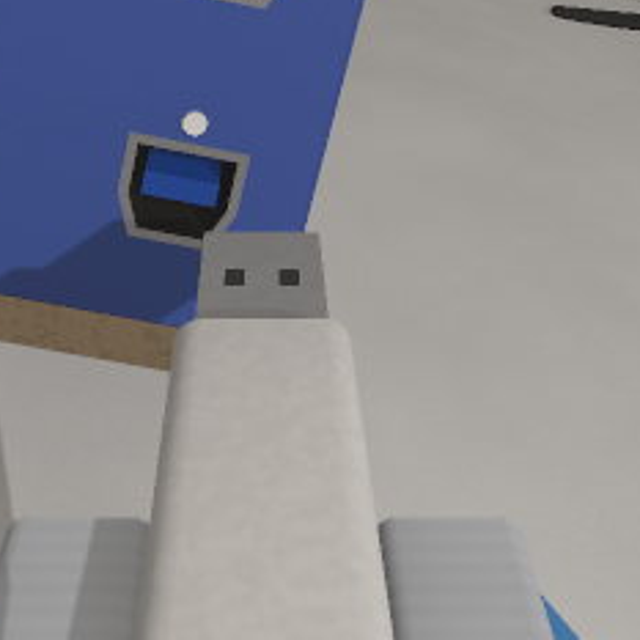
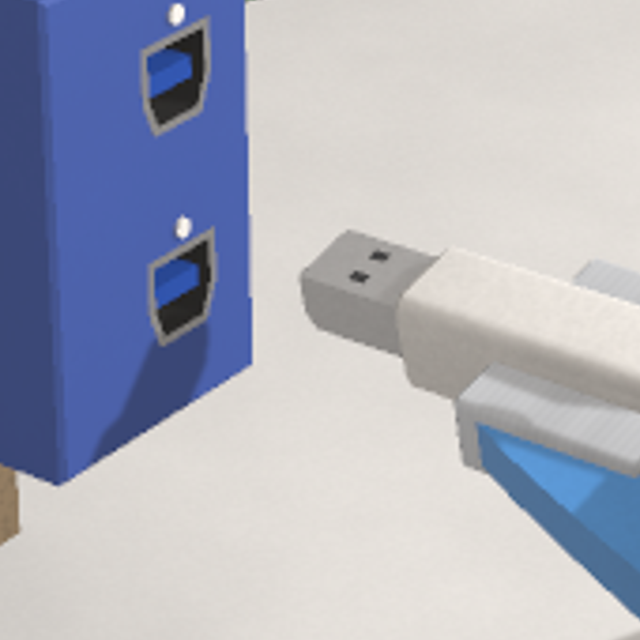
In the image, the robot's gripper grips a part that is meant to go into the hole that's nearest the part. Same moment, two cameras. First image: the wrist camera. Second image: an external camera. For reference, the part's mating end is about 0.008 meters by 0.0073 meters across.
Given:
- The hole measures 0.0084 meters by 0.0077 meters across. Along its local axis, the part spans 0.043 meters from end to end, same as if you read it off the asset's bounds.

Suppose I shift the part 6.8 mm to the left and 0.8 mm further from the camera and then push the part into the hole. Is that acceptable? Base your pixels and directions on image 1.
No. Turn the part 12.4° clockwise, as seen from its rear end. Then make that move, and push it straight in.
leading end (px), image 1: (261, 275)
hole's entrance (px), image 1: (179, 193)
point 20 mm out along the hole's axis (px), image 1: (153, 349)
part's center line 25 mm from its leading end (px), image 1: (263, 589)
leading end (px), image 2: (326, 281)
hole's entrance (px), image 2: (182, 289)
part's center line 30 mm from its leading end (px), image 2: (590, 368)
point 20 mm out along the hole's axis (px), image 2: (350, 346)
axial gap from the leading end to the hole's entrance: 12.3 mm
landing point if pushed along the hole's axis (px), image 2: (225, 248)
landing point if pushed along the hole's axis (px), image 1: (261, 191)
